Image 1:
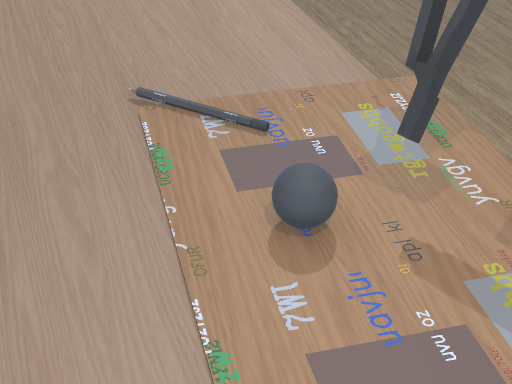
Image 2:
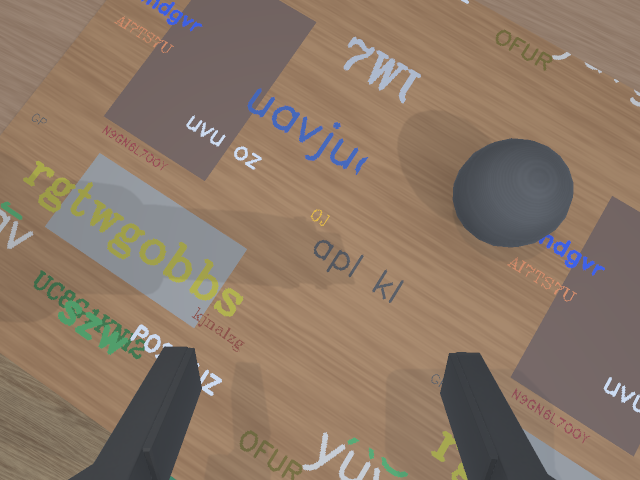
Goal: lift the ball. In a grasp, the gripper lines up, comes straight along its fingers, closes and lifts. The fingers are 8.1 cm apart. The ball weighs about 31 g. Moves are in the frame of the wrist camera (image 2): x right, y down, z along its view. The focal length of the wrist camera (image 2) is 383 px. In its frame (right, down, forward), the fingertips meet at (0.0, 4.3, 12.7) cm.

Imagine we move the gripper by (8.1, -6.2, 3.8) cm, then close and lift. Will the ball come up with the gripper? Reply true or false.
true

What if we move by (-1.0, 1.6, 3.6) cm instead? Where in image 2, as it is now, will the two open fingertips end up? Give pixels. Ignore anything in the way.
(202, 378) and (392, 382)

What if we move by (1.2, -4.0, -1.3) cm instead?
(226, 246) and (498, 251)
